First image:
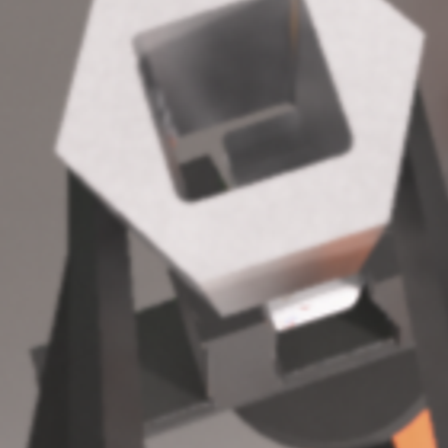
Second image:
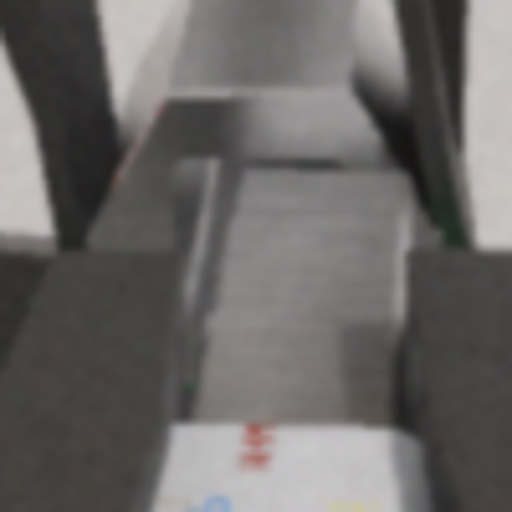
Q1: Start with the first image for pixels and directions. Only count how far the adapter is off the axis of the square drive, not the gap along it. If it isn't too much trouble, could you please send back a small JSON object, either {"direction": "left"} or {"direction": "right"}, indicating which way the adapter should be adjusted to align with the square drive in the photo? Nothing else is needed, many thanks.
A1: {"direction": "right"}
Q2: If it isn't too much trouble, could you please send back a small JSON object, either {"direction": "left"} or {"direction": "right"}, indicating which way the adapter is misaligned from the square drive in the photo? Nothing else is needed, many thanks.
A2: {"direction": "left"}
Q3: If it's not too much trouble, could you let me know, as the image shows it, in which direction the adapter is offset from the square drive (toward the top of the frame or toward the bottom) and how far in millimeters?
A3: Toward the bottom of the frame, 1.4 mm
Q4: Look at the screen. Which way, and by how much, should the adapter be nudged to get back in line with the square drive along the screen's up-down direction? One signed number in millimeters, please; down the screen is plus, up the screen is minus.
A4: -1.4 mm
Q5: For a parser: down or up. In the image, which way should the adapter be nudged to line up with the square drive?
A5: up
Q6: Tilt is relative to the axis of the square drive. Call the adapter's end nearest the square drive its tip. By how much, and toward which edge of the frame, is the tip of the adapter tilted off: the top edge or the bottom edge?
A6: 2.1° toward the top edge
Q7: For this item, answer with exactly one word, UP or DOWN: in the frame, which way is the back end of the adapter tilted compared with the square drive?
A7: DOWN
